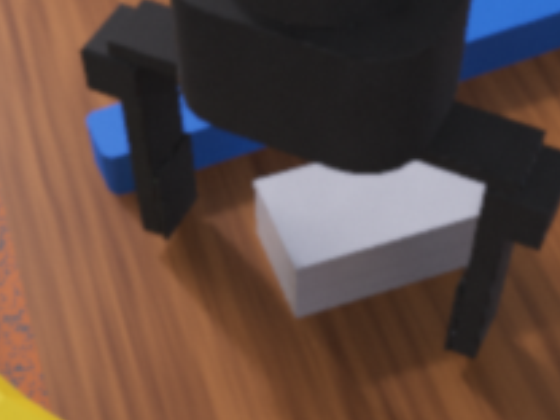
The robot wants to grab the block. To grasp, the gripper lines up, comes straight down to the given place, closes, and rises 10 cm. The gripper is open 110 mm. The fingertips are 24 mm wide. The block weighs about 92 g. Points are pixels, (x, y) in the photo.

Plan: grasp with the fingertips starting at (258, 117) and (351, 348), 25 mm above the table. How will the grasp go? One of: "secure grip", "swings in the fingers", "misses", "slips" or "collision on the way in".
secure grip
